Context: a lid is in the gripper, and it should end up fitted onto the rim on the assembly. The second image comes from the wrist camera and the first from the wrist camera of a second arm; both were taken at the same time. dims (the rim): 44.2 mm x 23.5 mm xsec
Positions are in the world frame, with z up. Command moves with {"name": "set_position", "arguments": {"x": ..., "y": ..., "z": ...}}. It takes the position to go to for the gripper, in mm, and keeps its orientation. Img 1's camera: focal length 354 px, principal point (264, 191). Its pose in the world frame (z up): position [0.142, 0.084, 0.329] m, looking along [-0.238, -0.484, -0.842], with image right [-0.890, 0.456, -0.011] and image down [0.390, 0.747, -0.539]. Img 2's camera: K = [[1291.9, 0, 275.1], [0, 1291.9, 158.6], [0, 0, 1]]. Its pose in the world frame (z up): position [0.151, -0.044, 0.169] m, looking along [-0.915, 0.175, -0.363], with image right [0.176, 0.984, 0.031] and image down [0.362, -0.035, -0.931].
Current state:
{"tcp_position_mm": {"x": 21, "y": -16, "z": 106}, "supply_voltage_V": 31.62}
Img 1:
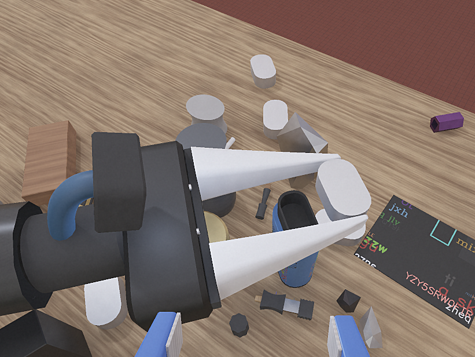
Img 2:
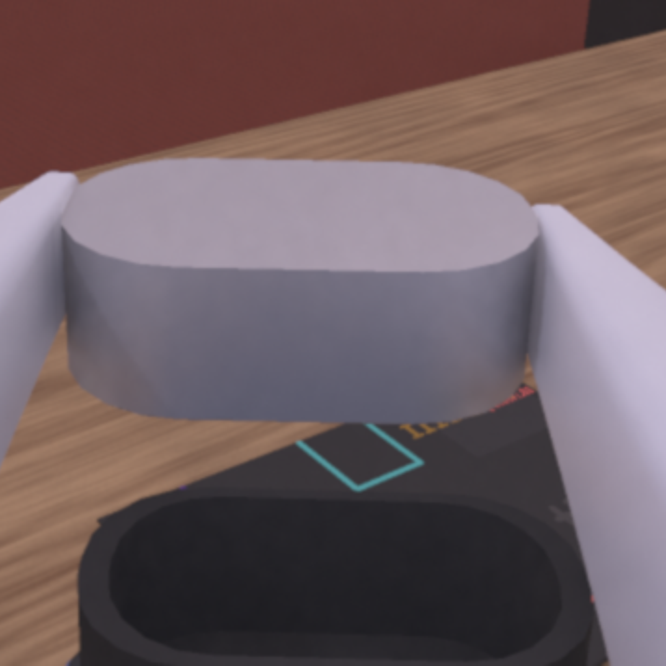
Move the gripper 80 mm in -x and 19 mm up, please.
{"name": "set_position", "arguments": {"x": -59, "y": -16, "z": 125}}
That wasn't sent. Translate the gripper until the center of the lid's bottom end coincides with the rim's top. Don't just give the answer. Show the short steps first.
Now at {"x": 21, "y": -16, "z": 106}
Move by {"x": 35, "y": -3, "z": -2}
x: 21 + 35 = 56
y: -16 - 3 = -19
z: 106 - 2 = 104
Answer: {"name": "set_position", "arguments": {"x": 56, "y": -19, "z": 104}}
